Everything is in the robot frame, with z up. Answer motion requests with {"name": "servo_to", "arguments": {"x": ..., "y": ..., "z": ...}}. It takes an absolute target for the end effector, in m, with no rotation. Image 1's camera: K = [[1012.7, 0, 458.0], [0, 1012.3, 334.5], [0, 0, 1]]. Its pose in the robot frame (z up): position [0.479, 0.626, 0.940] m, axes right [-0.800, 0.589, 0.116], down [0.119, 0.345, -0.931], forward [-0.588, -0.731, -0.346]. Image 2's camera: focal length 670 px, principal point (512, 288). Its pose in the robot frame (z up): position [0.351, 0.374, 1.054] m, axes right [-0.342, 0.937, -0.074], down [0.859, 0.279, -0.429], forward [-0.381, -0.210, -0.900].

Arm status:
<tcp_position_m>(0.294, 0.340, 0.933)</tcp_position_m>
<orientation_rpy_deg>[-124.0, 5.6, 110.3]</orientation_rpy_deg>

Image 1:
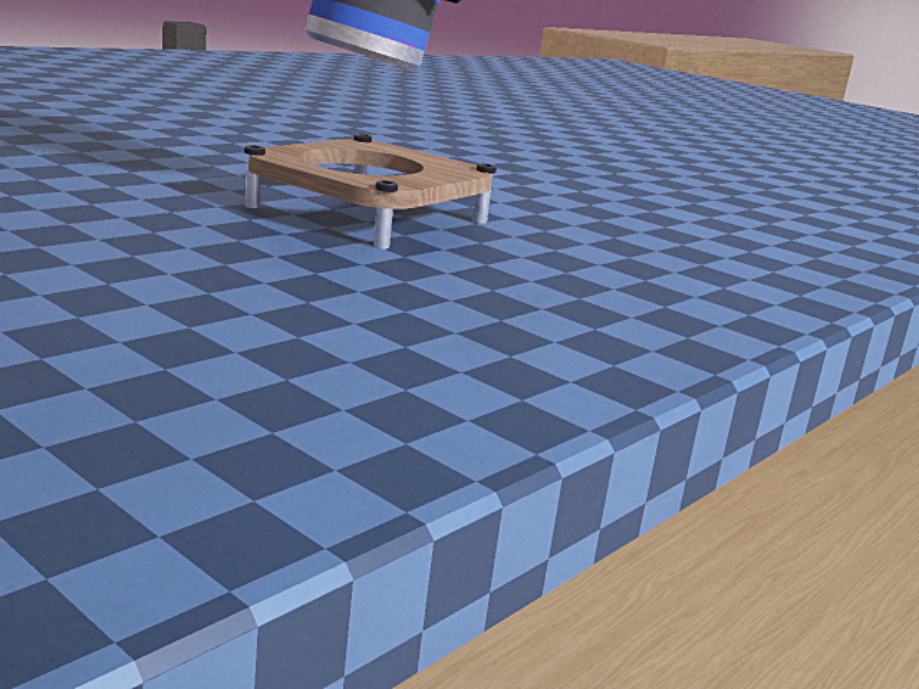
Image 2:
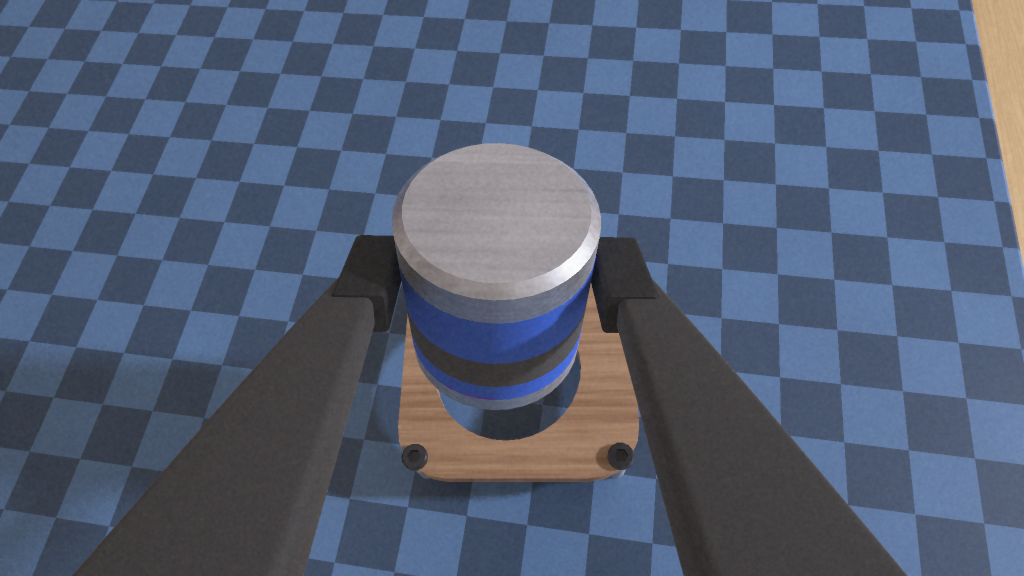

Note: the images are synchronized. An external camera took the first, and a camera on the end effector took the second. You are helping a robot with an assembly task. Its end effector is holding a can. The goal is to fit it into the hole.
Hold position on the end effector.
{"name": "servo_to", "arguments": {"x": 0.294, "y": 0.340, "z": 0.933}}
